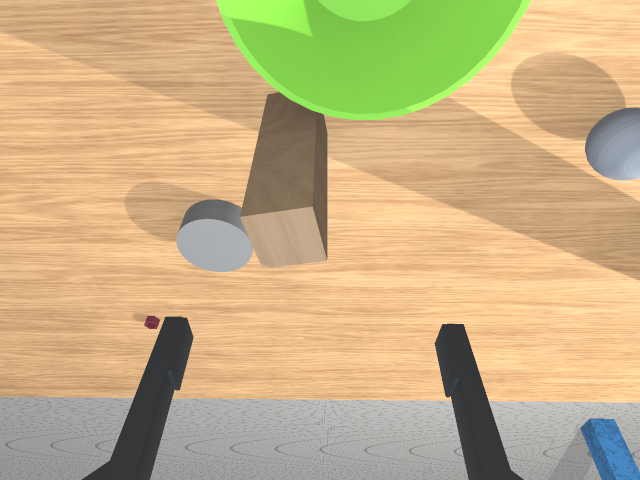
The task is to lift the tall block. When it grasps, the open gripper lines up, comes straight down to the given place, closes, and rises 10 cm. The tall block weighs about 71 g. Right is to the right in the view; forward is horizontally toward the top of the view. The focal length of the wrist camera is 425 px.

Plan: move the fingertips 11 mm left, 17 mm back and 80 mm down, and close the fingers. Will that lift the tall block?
Yes

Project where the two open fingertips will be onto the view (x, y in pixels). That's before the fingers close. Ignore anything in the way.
(213, 209) and (378, 213)
